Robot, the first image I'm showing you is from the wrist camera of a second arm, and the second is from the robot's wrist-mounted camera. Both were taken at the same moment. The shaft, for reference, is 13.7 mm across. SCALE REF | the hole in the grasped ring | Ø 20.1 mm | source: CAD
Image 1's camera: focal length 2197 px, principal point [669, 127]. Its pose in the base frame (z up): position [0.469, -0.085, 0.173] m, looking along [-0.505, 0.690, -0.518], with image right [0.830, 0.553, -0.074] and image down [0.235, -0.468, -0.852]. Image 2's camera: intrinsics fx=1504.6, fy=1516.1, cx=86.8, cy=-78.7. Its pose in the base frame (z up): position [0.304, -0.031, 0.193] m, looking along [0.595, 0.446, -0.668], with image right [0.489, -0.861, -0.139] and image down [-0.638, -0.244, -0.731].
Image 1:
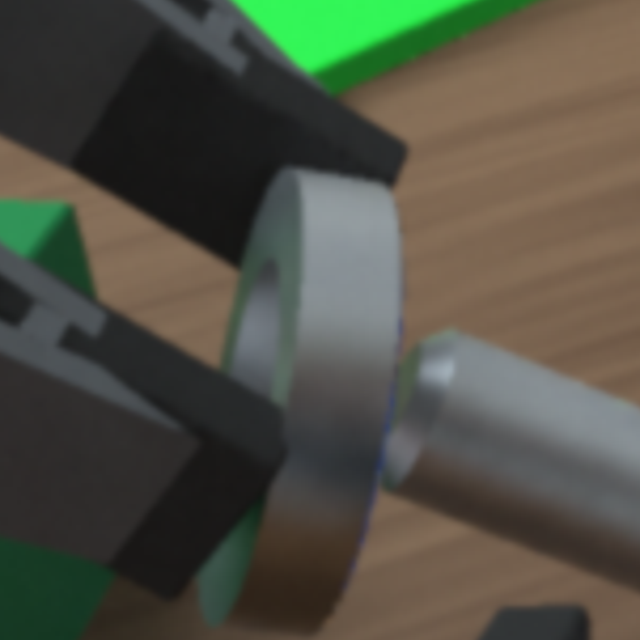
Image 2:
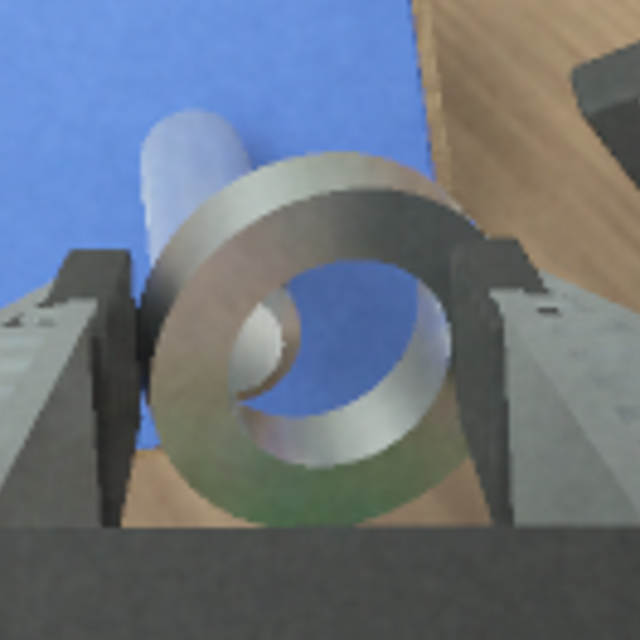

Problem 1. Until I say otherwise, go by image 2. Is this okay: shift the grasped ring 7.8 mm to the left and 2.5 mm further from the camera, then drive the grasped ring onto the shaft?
Not yet. Tilt the grasped ring's tail end 8.4° to the left and 10.9° nearer to the camera, pivoting on its leading end. Then make that move, and push it straight on.
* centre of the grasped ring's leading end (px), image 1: [343, 407]
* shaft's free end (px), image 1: [395, 400]
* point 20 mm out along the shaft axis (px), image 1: [154, 301]
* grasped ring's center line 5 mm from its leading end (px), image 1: [276, 397]
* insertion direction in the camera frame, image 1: [0.88, 0.41, 0.26]
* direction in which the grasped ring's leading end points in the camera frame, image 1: [0.93, 0.18, 0.32]
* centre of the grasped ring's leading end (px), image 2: [313, 320]
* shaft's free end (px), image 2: [230, 343]
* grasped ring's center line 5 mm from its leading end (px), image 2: [331, 351]
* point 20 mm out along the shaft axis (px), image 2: [252, 451]
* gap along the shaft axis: 5.0 mm
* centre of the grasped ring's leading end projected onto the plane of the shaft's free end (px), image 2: [305, 297]
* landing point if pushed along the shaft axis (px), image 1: [405, 432]
